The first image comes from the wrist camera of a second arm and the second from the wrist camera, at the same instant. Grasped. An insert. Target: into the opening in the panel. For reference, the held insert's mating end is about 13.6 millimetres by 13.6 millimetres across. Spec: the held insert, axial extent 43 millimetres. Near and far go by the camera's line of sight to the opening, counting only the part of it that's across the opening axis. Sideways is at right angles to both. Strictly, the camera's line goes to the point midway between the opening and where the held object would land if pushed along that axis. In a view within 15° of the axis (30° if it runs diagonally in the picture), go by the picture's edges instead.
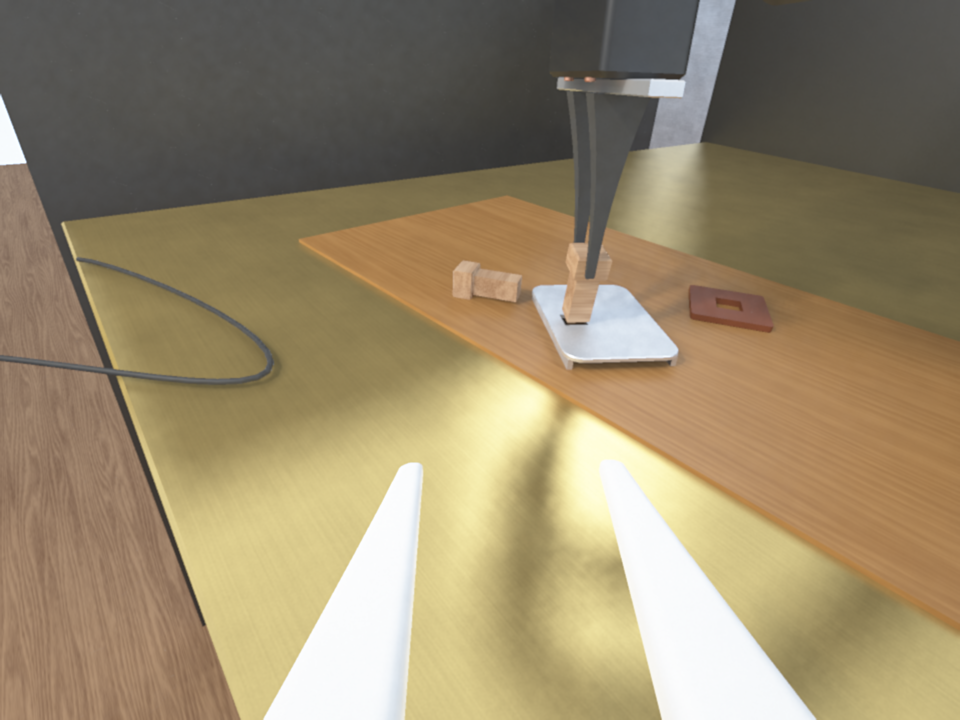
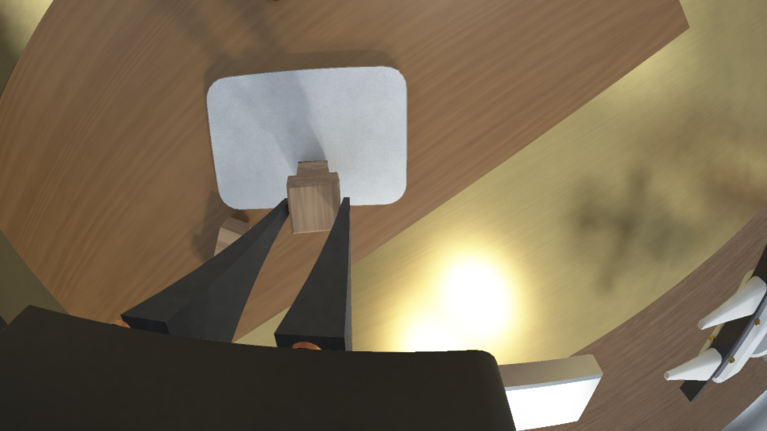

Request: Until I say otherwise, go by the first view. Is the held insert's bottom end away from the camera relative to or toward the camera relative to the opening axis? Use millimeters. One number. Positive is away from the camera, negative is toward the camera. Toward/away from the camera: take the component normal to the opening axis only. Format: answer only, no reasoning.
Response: 0
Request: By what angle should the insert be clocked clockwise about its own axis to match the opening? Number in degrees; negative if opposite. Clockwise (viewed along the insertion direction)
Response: 0
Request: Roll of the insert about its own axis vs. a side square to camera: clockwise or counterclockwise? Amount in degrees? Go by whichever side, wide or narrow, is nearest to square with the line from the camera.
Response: Counterclockwise, 22 deg
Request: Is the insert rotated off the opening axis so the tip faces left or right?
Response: Left
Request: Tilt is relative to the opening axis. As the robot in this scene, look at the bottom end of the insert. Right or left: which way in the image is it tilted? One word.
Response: left
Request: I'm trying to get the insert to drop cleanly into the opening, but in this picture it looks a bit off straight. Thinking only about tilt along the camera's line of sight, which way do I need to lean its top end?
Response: Away from the camera
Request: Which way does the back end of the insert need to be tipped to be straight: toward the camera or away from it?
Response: The back end needs to be tipped away from the camera.
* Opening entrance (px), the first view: (573, 319)
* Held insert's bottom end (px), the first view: (575, 315)
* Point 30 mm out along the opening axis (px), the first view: (581, 273)
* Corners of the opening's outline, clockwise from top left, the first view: (559, 314), (581, 313), (588, 324), (565, 325)
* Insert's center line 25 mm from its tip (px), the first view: (583, 279)
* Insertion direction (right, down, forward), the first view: [-0.05, 0.85, 0.53]
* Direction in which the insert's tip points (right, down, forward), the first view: [-0.08, 0.77, 0.64]
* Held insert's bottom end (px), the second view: (313, 175)
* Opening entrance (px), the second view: (313, 175)
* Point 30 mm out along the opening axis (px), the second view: (304, 197)
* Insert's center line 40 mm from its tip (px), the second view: (314, 205)
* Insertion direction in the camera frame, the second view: [-0.05, -0.40, 0.92]
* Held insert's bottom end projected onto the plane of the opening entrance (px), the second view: (314, 173)
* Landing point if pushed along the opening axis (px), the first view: (574, 319)
